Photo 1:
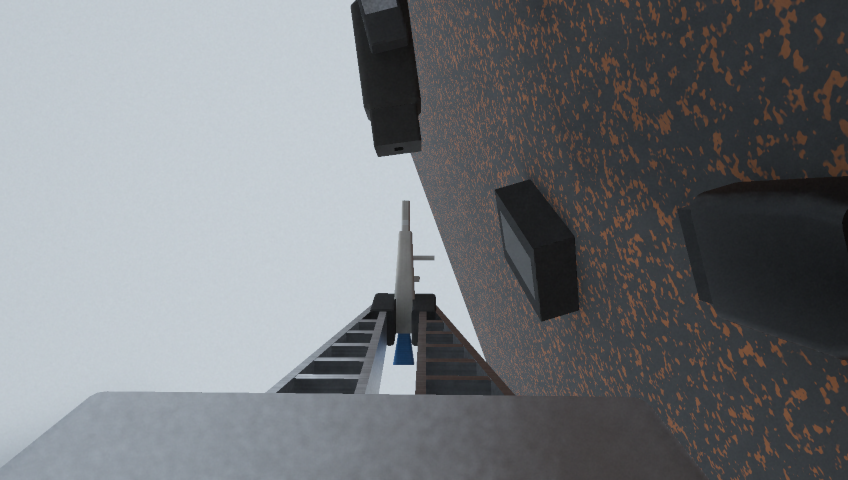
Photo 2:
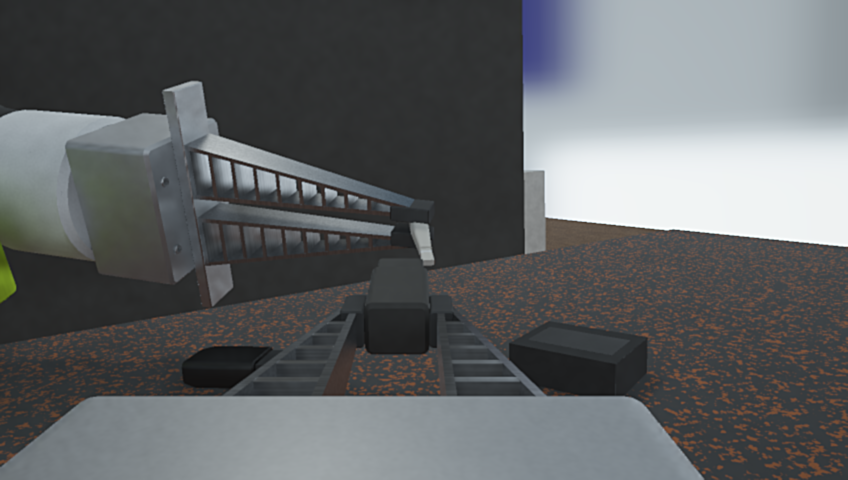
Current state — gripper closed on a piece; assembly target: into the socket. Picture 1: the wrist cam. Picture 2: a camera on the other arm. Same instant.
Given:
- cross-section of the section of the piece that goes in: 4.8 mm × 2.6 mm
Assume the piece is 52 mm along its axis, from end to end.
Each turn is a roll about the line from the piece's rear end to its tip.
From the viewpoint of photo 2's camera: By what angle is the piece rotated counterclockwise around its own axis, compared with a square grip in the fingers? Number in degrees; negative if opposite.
0
